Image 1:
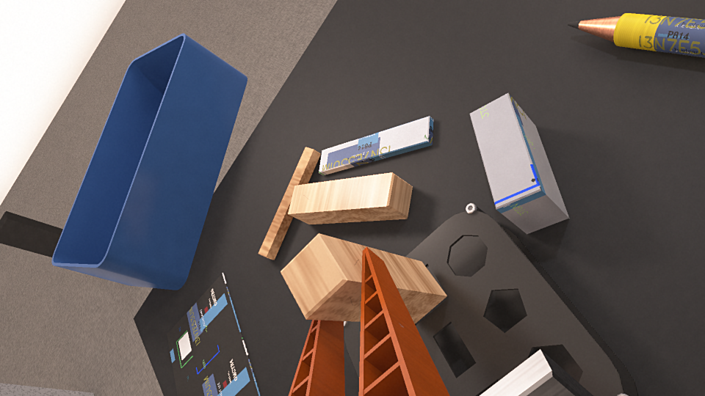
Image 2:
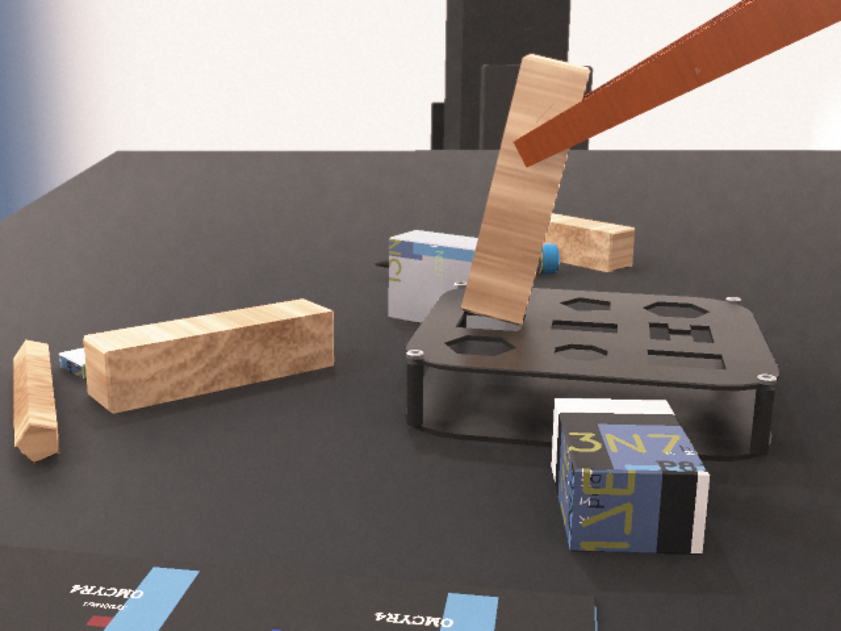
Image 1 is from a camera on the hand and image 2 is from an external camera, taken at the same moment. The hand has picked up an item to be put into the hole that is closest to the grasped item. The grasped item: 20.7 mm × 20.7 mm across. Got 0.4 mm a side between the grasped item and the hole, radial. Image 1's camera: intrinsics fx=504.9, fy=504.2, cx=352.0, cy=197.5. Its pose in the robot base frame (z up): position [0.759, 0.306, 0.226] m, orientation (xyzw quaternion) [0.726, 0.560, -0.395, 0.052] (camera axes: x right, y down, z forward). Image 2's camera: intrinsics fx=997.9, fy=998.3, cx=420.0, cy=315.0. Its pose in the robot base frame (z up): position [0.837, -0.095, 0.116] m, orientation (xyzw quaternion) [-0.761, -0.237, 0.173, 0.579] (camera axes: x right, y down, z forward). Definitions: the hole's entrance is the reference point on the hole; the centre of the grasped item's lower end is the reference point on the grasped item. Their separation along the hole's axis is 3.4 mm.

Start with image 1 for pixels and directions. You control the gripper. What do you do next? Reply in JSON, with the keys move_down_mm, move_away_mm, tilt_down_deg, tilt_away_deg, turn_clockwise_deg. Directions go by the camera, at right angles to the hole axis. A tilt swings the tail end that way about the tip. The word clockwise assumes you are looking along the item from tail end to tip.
{"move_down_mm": 0.3, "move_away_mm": 0.9, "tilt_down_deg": -7, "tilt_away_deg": 10, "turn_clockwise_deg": 1}
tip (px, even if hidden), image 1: (419, 292)
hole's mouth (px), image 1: (421, 294)
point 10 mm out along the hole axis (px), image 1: (409, 289)
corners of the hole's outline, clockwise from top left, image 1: (396, 290), (427, 263), (448, 297), (415, 326)
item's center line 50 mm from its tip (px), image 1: (363, 283)
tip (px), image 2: (493, 310)
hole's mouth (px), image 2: (491, 320)
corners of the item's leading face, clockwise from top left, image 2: (471, 296), (523, 310), (518, 325), (463, 310)
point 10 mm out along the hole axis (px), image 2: (492, 291)
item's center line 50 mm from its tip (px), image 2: (531, 167)
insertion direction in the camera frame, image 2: [-0.01, 0.96, 0.27]
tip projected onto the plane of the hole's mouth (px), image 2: (493, 320)
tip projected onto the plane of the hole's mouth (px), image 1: (423, 294)
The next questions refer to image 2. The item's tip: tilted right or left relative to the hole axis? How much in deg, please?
left, 12 degrees
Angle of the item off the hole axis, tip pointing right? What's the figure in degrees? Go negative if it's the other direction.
-12
